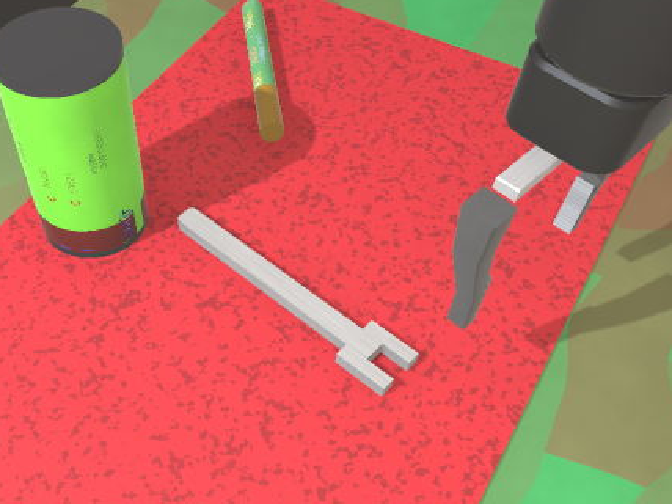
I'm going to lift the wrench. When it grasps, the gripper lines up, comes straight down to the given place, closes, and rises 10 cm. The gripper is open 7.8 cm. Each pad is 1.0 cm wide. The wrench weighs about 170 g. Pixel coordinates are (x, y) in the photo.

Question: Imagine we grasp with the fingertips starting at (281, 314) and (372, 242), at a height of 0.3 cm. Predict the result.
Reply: It's held firmly, and lifts cleanly.
